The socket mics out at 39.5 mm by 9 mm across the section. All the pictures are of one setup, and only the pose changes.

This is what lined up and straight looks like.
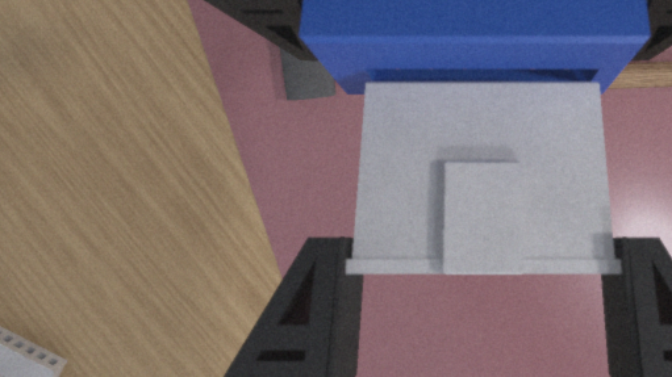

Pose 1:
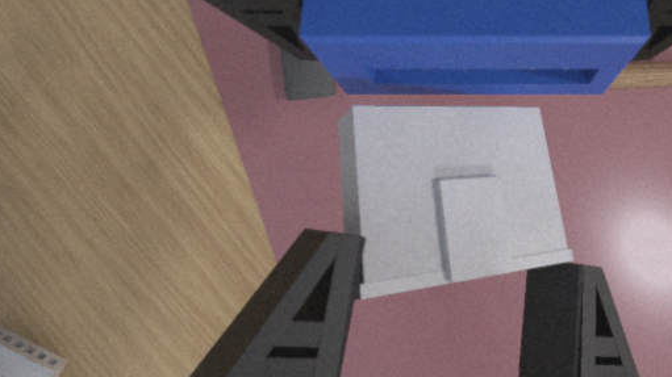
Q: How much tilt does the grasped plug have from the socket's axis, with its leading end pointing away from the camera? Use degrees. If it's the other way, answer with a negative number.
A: +1

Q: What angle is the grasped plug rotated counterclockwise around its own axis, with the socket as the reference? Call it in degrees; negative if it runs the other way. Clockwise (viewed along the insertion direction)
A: -30

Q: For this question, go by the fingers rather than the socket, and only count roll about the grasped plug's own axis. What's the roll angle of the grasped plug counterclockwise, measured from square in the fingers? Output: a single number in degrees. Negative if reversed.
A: +1
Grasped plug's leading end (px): (445, 112)
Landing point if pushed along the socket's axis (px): (445, 92)

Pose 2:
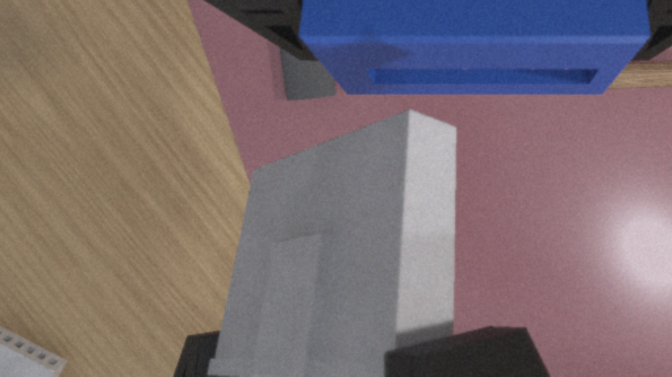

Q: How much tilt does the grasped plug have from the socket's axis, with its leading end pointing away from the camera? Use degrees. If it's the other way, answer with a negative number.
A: +8

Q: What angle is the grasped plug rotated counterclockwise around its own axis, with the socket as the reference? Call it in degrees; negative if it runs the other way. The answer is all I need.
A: +42
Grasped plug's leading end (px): (344, 149)
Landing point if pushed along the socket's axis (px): (352, 61)

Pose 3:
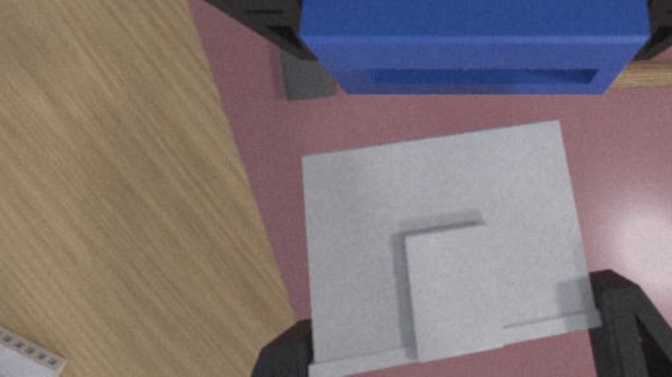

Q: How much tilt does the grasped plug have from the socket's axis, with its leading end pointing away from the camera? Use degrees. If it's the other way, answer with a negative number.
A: -5

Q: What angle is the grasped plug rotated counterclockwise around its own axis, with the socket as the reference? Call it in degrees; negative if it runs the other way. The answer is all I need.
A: -4

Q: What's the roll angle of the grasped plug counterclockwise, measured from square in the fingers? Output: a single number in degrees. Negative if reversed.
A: -4
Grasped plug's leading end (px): (433, 139)
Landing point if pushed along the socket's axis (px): (435, 67)

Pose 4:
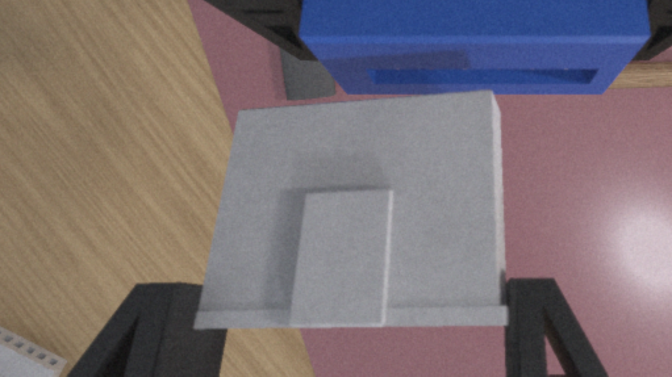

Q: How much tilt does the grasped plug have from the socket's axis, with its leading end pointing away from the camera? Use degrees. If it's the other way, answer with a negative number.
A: +6

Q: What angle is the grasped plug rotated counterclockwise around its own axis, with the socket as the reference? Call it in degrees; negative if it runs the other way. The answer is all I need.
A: +10

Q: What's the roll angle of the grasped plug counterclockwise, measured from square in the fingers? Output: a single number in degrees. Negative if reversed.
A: +10
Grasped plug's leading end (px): (370, 109)
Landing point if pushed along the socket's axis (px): (374, 58)
